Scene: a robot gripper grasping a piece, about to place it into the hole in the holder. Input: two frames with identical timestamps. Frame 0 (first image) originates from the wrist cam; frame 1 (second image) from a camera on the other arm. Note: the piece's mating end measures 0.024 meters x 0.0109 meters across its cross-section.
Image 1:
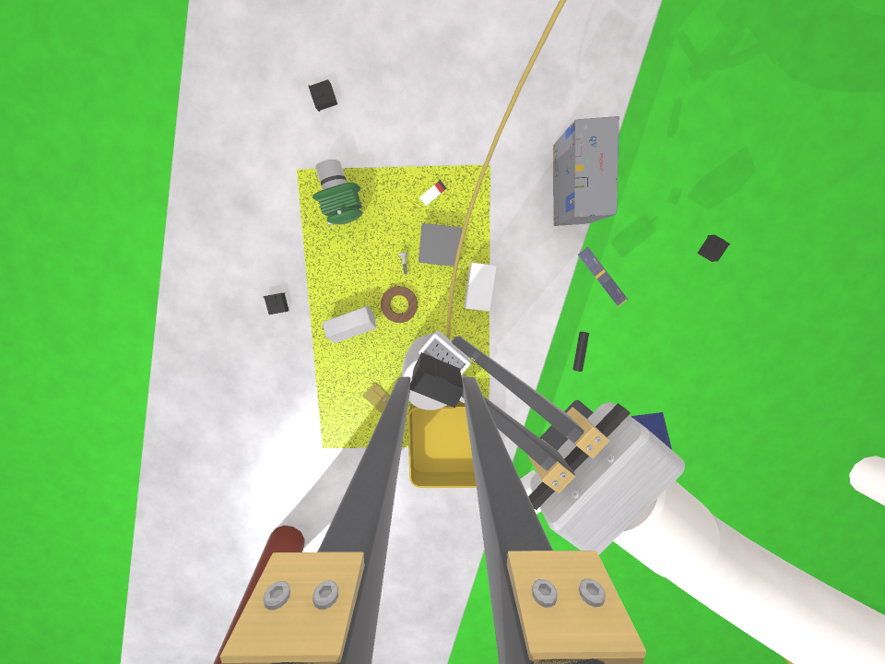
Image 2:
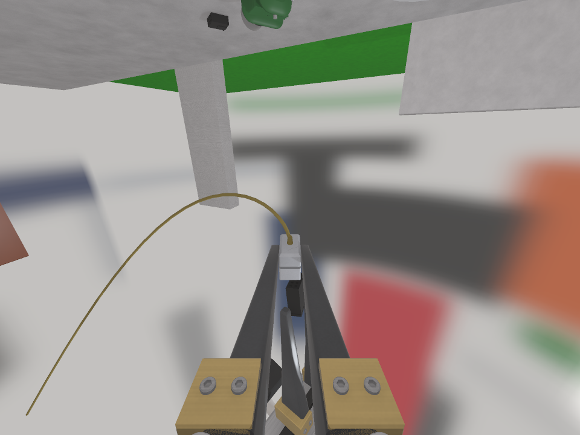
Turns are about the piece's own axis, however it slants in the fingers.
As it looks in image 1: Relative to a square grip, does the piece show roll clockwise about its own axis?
Yes
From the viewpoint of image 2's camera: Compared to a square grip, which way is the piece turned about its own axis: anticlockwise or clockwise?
Anticlockwise
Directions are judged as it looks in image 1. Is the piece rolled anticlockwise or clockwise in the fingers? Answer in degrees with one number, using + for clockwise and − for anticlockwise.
24
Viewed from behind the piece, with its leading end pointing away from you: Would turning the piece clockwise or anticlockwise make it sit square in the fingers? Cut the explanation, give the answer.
Anticlockwise
